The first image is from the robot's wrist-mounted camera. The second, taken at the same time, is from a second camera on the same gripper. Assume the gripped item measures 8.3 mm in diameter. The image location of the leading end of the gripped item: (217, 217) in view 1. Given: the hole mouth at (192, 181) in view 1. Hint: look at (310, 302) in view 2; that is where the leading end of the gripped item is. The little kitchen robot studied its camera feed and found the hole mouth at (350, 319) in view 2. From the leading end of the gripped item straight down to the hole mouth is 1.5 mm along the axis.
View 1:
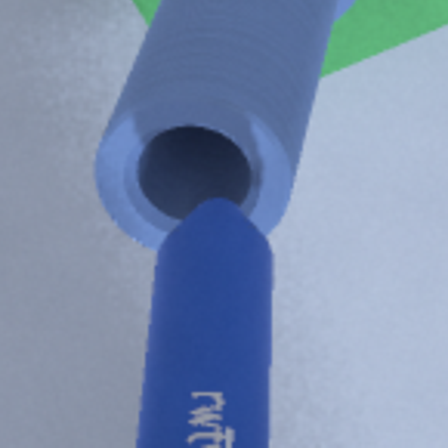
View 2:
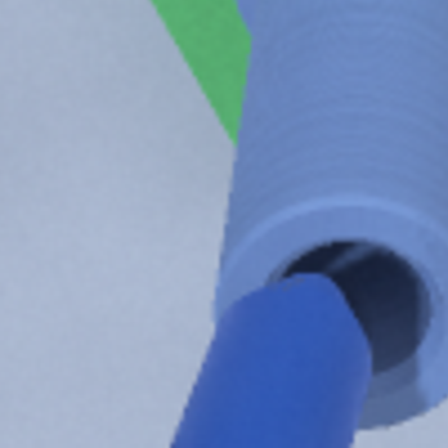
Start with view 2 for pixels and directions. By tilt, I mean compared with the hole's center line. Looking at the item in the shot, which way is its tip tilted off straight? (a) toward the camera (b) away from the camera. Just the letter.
b
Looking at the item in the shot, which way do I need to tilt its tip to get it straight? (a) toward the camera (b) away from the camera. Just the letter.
a
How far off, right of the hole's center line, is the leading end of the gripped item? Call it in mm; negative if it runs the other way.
-2
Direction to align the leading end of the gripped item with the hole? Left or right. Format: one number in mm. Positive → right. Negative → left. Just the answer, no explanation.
2
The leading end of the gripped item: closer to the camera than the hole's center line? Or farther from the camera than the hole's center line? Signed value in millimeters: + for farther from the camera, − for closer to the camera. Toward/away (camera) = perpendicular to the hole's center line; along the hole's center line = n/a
-2
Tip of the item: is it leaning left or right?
Right.
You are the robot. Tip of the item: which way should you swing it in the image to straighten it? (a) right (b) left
b
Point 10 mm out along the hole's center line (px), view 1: (163, 265)
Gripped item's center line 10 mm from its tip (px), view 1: (211, 310)
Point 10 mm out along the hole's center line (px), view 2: (342, 446)
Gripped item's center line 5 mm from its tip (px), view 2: (291, 358)
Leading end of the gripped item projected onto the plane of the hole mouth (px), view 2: (312, 285)
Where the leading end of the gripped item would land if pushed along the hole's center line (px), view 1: (221, 205)
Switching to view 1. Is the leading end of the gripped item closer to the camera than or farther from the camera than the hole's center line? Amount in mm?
1 mm farther
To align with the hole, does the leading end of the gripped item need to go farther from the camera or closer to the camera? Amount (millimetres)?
1 mm closer
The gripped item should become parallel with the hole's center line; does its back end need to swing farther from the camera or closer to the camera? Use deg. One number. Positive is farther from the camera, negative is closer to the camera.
-1
